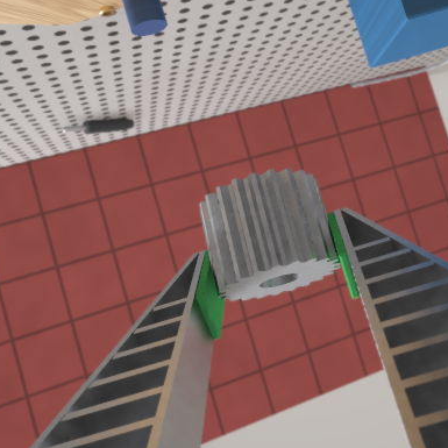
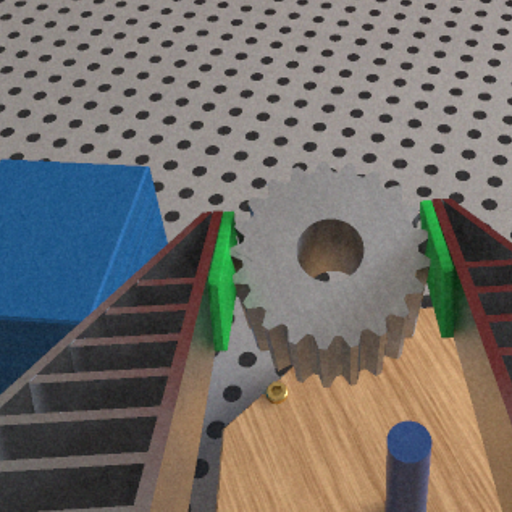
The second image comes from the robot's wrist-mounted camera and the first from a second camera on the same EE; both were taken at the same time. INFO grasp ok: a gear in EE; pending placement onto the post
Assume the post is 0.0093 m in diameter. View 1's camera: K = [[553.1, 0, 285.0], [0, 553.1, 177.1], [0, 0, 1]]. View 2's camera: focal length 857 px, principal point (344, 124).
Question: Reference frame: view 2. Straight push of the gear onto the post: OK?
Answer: No. Swing the gear's tail end 18° away from the viewer, pivoting on its leading end. Shift the gear 14 mm to the right and 1 mm away from the viewer. Then slide it straight on.
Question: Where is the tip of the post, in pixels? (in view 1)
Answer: (149, 28)
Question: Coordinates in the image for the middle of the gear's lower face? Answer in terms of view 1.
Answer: (258, 196)
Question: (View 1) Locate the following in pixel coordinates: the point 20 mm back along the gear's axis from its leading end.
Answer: (278, 274)
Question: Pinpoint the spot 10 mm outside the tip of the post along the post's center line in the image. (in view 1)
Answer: (160, 65)
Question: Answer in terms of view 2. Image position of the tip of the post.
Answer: (409, 441)
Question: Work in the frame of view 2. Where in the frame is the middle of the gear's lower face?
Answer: (332, 298)
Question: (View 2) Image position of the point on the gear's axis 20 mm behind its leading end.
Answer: (330, 253)
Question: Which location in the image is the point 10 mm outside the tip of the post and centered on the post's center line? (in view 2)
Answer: (410, 415)
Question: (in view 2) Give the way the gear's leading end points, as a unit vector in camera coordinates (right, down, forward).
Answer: [0.01, 0.51, 0.86]
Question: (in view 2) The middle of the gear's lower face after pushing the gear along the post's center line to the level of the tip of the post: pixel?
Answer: (340, 446)
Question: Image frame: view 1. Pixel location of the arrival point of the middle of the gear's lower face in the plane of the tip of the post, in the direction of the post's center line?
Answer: (202, 10)
